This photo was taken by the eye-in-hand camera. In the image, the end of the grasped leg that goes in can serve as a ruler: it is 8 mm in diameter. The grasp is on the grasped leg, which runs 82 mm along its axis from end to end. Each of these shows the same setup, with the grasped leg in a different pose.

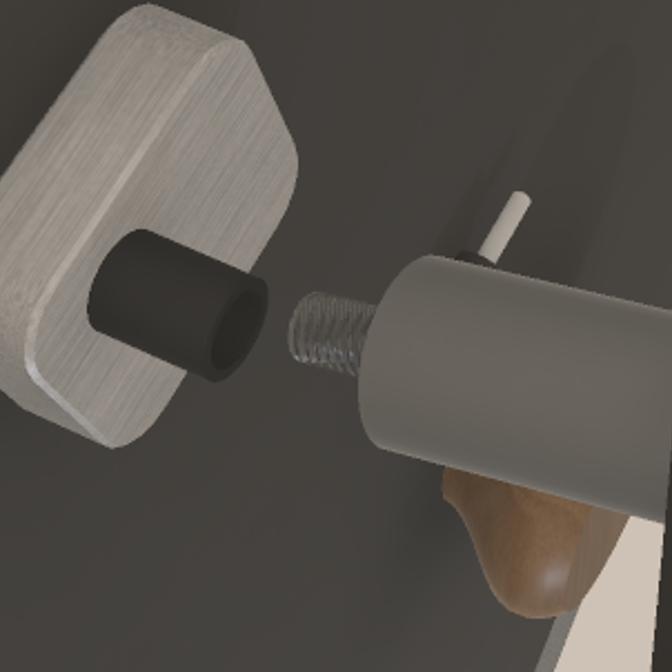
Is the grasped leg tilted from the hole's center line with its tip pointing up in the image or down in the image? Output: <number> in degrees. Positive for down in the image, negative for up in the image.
+8
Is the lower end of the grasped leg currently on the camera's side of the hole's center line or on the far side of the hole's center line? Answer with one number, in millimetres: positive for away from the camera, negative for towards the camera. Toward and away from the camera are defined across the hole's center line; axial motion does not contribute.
+3
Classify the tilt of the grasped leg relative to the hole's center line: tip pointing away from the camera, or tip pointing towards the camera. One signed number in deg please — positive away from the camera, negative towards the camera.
+10
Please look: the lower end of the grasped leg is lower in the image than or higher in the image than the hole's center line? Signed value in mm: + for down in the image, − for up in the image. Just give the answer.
-3
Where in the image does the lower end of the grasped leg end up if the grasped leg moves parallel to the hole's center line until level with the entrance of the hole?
(259, 305)

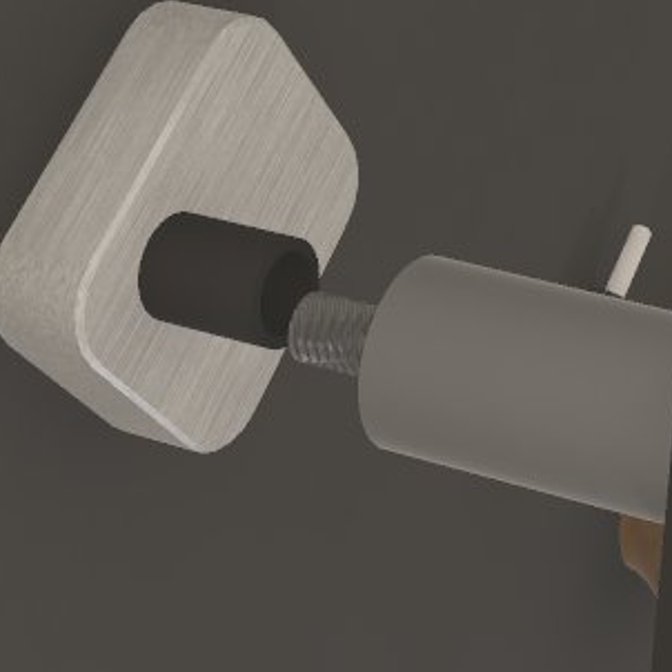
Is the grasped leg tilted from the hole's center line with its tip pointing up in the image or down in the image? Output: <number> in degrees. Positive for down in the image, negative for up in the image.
0
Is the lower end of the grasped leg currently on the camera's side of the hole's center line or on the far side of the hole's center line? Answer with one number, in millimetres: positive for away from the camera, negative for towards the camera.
+5
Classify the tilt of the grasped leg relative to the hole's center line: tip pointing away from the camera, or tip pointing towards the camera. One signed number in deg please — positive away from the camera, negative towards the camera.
0
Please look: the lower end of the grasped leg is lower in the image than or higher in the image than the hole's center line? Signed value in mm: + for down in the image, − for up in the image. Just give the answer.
+3
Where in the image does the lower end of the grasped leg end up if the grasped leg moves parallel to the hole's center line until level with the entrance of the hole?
(306, 325)

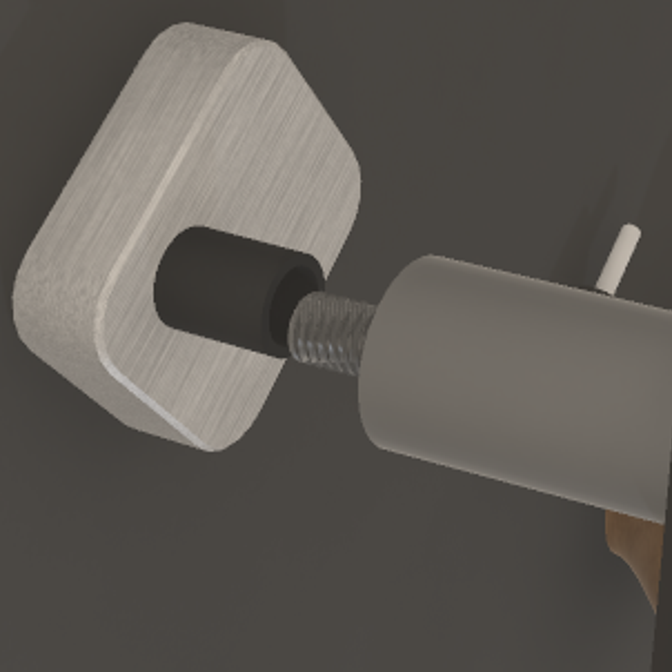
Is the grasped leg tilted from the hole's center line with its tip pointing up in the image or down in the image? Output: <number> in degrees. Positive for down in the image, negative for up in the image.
+1
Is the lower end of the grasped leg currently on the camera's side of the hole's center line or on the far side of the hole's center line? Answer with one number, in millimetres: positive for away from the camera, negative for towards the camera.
-4
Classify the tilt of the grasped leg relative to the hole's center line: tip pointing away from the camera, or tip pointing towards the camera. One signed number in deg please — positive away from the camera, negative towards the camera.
+1
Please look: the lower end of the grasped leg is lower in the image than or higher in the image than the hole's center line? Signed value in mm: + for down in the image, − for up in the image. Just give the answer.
+2
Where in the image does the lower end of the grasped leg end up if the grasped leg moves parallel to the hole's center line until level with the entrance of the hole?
(272, 316)

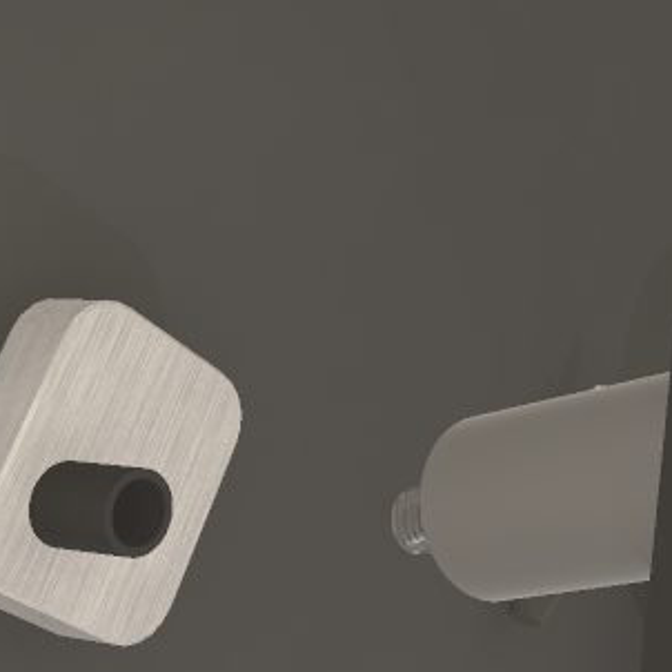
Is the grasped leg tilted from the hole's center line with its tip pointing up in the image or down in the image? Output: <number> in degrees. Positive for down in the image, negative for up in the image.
+11
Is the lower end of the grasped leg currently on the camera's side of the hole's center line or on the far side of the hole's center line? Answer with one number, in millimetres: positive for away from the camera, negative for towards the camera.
-5
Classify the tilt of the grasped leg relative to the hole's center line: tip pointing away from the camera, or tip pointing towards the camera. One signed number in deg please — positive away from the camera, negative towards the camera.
+14
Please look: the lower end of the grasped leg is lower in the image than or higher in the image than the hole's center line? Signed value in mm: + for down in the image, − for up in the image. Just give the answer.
-3
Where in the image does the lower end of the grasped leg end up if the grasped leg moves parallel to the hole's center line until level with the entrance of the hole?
(111, 488)

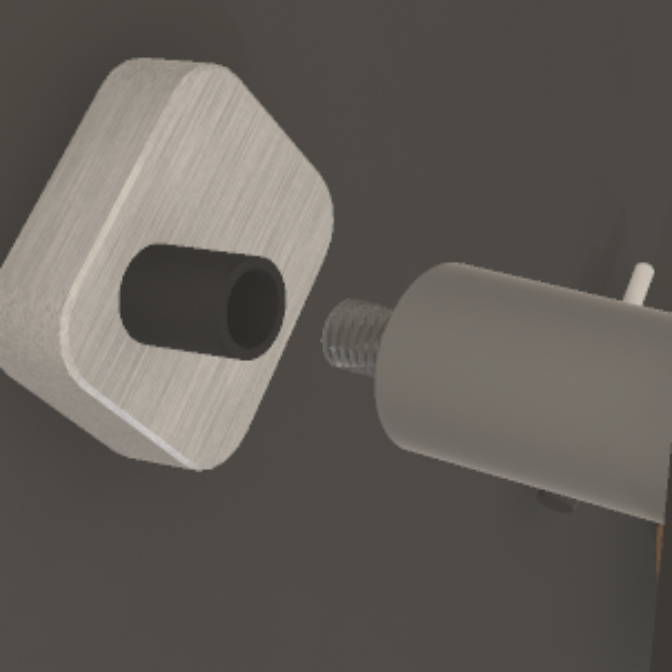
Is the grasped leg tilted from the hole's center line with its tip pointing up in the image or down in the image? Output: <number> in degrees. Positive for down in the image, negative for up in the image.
-5
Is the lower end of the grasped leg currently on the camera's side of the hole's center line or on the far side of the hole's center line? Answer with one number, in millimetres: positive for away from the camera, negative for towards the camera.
+1
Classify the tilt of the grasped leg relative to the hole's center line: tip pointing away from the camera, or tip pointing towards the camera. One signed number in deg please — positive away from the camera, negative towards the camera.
+4
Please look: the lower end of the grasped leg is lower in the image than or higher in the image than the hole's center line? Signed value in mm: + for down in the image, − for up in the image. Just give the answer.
+1
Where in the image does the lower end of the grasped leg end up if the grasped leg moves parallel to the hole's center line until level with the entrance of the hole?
(257, 319)

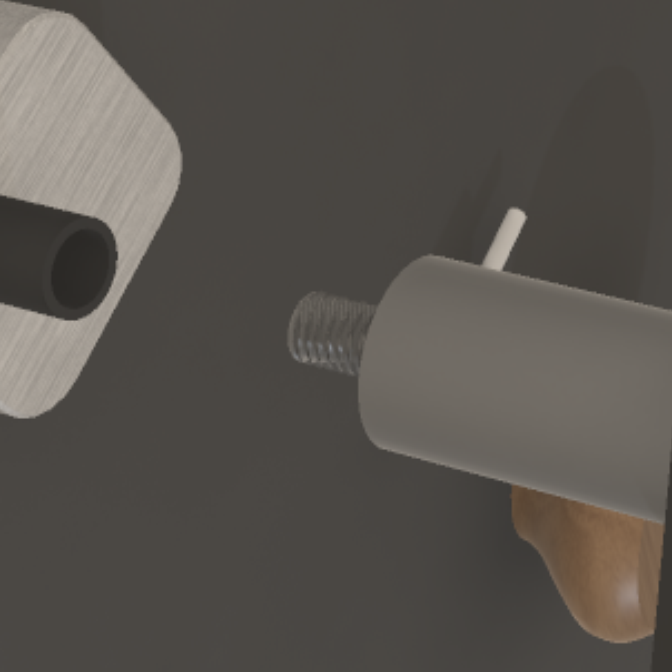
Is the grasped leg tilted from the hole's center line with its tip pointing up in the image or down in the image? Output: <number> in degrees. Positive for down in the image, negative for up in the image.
0
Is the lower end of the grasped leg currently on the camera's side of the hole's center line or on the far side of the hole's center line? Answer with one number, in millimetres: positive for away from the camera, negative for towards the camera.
0
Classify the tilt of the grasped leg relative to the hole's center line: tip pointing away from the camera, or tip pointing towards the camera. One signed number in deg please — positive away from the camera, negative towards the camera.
0
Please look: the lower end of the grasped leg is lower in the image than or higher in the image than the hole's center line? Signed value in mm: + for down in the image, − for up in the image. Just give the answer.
0
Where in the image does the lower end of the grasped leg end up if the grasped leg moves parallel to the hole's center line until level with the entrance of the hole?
(81, 268)

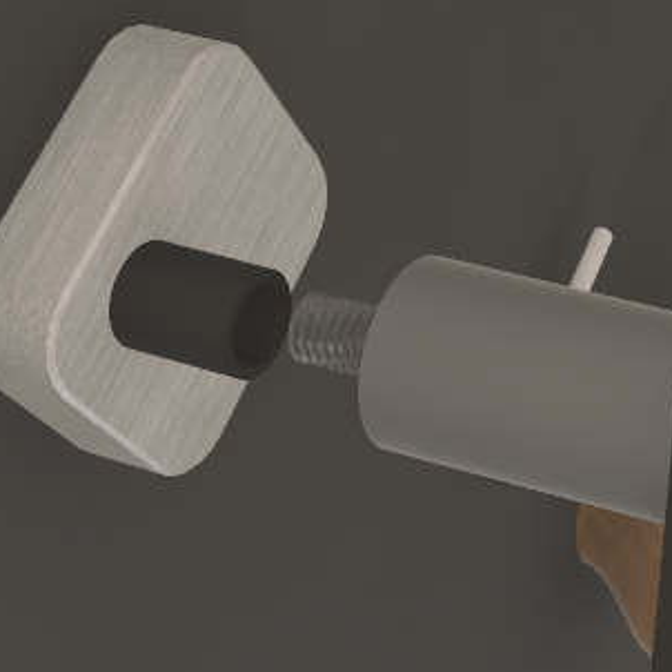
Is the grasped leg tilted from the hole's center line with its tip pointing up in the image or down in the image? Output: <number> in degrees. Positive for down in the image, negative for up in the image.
+1
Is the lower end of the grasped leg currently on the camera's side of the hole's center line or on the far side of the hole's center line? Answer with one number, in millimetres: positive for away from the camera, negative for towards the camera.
+5
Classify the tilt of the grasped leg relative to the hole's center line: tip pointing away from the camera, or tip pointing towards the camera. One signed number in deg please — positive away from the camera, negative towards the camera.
+2
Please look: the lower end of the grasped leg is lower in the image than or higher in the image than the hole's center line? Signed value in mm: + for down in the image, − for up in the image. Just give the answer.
-1
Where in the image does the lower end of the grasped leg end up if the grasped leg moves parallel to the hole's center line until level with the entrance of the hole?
(286, 320)

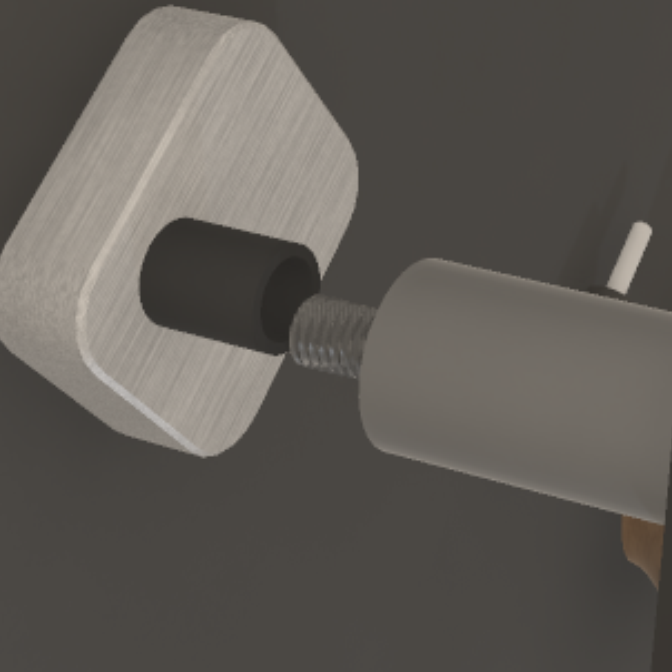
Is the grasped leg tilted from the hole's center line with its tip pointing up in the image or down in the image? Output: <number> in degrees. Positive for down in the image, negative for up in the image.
0
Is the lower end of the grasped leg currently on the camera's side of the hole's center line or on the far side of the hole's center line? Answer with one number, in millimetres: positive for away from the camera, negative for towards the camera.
+5
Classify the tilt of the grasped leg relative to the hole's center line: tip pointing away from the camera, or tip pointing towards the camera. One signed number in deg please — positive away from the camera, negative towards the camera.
0
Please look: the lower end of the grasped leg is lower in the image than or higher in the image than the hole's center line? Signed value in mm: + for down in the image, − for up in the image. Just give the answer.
+2
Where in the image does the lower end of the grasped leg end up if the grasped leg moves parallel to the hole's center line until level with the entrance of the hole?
(307, 329)
